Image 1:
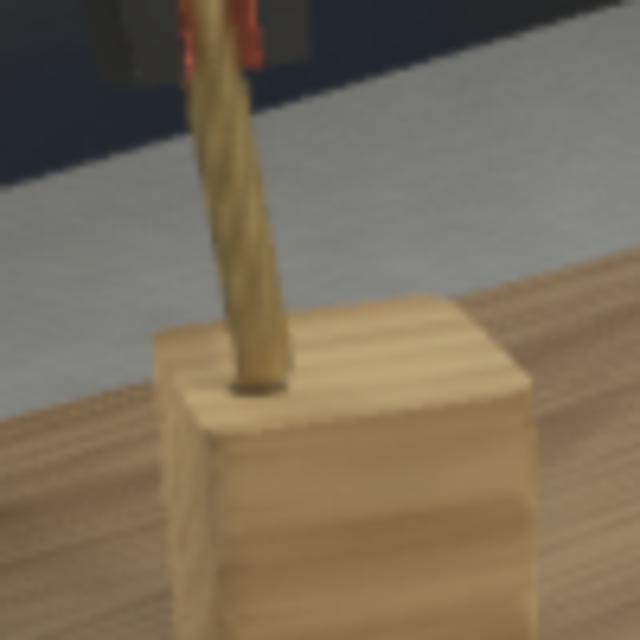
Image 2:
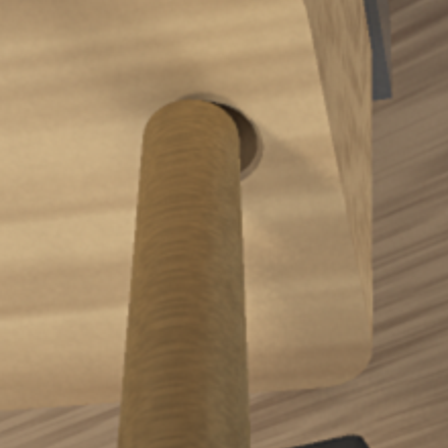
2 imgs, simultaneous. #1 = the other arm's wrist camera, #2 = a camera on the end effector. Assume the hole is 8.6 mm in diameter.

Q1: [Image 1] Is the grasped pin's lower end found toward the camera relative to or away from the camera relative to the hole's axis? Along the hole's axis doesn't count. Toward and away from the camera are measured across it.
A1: toward
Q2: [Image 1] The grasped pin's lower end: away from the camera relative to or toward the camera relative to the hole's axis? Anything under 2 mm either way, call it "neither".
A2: toward
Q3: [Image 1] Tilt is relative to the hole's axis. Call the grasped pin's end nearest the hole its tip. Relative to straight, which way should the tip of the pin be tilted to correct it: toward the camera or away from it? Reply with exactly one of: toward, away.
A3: toward
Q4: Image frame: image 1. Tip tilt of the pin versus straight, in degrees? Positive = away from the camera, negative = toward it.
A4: +3.3°
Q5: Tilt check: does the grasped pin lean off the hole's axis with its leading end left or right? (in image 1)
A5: right
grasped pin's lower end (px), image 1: [265, 369]
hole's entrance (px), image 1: [258, 385]
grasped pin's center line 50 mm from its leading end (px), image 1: [203, 25]
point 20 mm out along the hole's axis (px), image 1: [249, 249]
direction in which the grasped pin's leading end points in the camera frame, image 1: [0.18, 0.95, 0.25]
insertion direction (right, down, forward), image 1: [0.07, 0.98, 0.20]
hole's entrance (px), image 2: [209, 145]
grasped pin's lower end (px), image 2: [190, 141]
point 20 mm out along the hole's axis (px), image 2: [182, 297]
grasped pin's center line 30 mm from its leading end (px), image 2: [185, 382]
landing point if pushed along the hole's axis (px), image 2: [194, 119]
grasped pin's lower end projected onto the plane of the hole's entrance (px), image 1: [267, 391]
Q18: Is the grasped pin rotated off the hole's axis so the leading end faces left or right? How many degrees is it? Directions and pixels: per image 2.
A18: left, 5.2°
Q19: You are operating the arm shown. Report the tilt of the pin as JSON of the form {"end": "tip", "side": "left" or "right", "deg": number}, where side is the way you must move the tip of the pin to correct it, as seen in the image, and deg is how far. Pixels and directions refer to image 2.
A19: {"end": "tip", "side": "right", "deg": 5.2}
